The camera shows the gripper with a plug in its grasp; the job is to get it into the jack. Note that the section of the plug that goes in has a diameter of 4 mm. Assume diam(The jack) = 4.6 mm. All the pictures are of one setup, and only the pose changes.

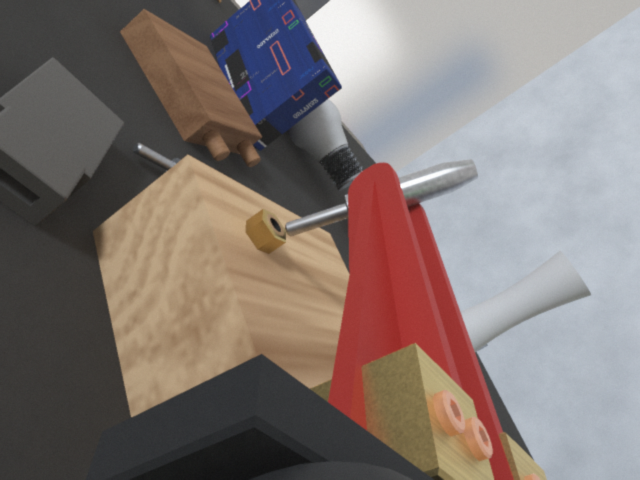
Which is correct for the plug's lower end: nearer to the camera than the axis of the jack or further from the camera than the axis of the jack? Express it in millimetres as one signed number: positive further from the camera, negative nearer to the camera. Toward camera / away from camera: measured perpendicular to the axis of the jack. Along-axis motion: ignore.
2.5

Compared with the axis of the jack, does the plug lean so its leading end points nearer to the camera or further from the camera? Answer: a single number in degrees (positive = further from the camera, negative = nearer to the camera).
-8.0

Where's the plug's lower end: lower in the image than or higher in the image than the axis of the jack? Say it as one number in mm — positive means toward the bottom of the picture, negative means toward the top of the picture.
2.9

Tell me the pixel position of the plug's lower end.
(286, 230)

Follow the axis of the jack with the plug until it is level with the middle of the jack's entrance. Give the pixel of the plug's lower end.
(284, 231)

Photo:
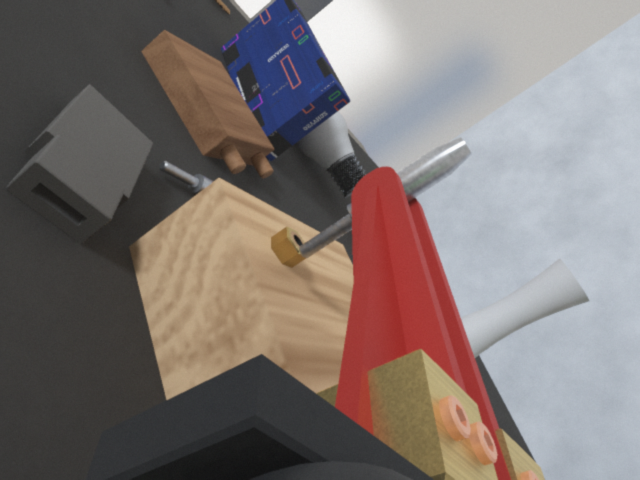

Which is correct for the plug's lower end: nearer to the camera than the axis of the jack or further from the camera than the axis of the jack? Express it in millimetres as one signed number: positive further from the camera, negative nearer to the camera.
-6.2

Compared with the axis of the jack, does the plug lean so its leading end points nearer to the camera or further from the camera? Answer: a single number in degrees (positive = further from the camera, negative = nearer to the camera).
-2.6

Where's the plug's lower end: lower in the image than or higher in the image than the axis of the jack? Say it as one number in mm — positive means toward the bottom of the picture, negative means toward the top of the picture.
3.4

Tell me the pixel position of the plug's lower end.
(301, 253)

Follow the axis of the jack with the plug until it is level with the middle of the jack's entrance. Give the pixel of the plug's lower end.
(298, 255)

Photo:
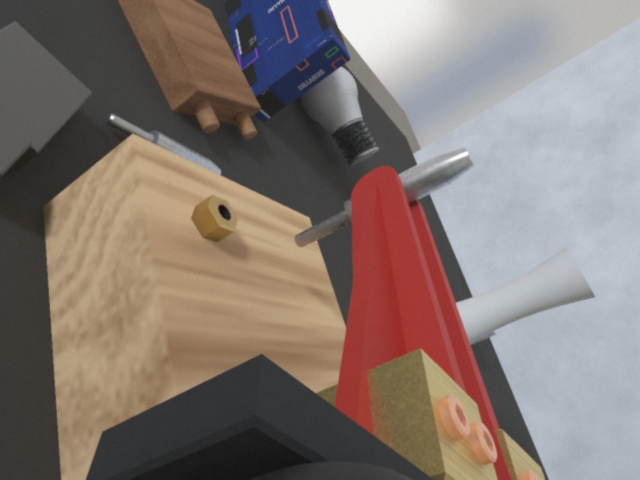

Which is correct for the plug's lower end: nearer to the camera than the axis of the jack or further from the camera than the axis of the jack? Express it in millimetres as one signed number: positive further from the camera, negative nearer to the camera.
17.5

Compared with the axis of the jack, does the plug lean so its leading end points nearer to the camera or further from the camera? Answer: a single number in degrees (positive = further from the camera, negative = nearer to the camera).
-1.7

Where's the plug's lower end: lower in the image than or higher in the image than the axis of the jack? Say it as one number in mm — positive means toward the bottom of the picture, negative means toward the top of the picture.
16.9

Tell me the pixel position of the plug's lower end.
(297, 242)

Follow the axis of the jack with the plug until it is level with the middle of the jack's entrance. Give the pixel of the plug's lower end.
(284, 249)

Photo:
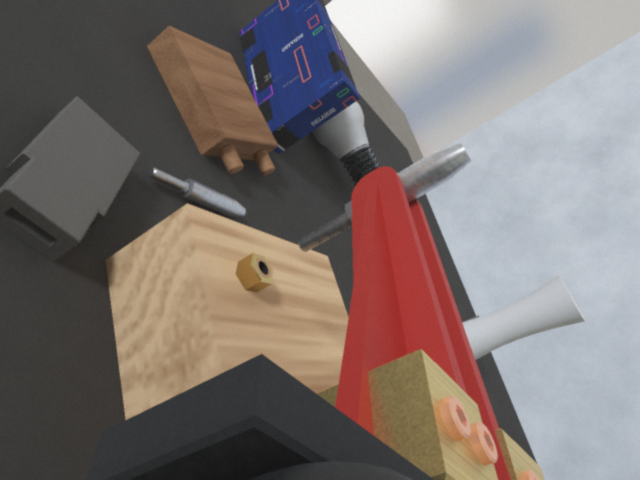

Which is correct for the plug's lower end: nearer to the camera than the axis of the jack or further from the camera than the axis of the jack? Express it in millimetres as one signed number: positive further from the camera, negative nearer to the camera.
0.1

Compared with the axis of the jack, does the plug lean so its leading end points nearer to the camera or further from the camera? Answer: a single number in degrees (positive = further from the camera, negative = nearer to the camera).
0.0

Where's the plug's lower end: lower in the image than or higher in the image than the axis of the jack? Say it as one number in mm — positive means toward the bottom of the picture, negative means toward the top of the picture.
0.1

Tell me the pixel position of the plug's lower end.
(301, 246)

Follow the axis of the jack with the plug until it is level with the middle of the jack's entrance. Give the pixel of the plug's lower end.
(263, 268)
